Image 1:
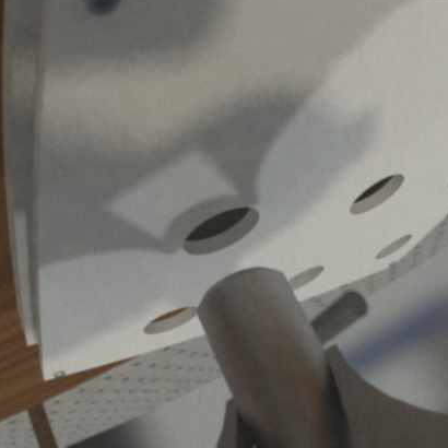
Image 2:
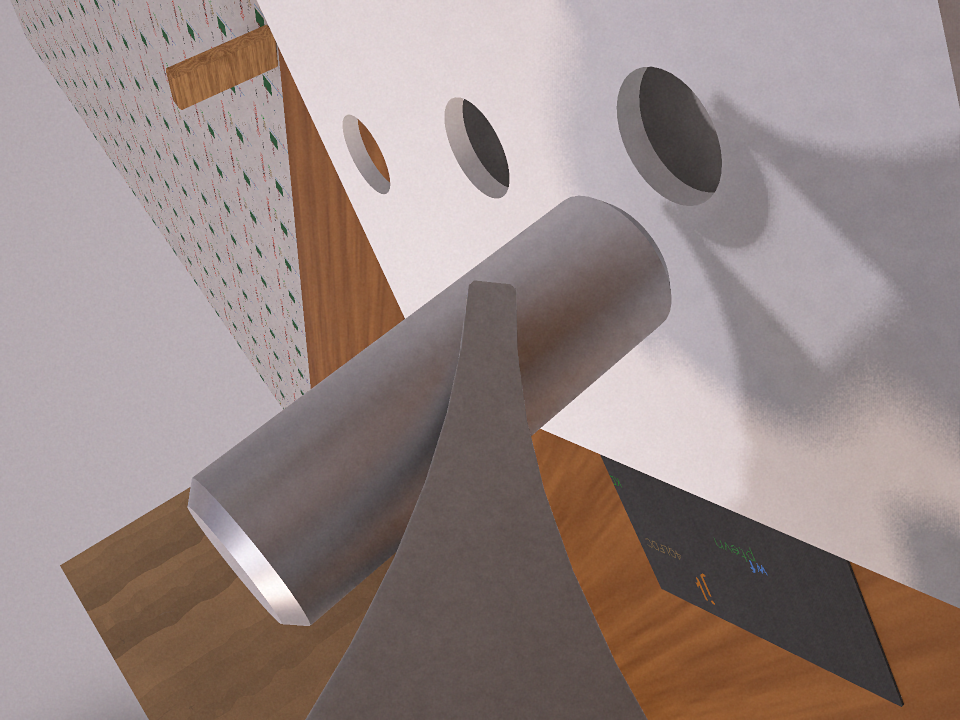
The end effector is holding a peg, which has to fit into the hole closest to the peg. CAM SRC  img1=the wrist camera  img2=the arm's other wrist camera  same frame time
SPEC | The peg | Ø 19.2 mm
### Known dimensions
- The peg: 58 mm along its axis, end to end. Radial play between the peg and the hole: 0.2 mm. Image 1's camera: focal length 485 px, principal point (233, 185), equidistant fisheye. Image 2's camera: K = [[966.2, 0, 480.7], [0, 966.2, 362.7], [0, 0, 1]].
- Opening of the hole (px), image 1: (222, 232)
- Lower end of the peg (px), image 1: (237, 288)
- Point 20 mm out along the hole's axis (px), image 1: (259, 306)
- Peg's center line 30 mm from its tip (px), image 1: (302, 423)
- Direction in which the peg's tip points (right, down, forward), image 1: [-0.39, -0.73, 0.56]
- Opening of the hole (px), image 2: (666, 138)
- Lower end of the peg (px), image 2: (621, 255)
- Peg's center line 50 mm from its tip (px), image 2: (296, 515)
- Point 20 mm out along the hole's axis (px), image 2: (549, 205)
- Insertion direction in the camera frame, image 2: [0.80, -0.50, 0.34]
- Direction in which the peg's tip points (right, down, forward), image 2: [0.73, -0.58, 0.37]
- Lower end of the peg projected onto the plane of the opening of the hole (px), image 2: (721, 193)
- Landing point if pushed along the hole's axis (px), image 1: (203, 219)
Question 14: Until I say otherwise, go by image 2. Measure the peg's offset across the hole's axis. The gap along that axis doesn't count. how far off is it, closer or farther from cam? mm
closer, 4 mm
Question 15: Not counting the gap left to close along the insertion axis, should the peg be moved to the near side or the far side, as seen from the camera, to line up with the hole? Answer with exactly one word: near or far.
far
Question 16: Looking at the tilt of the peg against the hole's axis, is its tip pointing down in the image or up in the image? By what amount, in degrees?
Up, 6.0 degrees
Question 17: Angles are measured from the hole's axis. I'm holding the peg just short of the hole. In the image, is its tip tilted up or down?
Up
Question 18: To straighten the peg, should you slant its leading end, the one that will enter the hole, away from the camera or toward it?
toward
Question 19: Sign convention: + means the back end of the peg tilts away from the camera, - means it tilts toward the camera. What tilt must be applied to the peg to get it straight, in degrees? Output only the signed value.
+2.2
